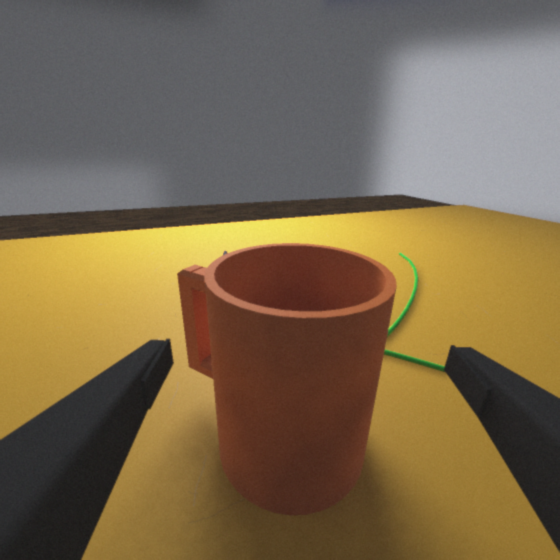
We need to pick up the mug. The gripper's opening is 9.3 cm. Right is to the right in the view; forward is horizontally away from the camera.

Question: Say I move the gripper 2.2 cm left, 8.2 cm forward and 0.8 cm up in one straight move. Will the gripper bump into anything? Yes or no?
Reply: Yes
